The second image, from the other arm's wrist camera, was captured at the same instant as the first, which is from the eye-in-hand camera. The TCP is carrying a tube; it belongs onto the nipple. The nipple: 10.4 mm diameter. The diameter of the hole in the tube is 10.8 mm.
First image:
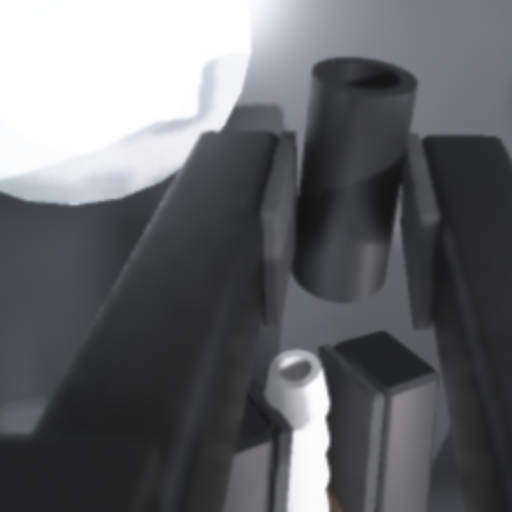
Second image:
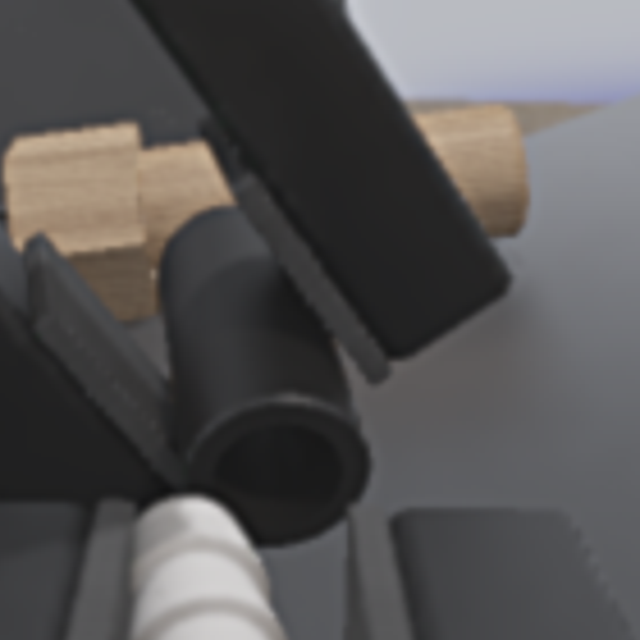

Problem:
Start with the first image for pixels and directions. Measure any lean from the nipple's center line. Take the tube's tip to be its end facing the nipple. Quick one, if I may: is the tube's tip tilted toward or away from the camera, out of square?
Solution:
Away

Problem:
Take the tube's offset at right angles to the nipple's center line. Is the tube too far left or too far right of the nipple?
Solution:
right

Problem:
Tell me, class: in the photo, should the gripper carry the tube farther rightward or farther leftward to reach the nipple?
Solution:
It should carry it farther leftward.

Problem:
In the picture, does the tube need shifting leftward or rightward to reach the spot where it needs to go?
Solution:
It needs shifting leftward.

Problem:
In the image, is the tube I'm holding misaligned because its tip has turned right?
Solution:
No

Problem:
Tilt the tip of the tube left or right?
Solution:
Right

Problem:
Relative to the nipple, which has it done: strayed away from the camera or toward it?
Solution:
away

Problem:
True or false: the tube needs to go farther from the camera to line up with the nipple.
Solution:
False

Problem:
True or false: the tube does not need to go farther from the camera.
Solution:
True
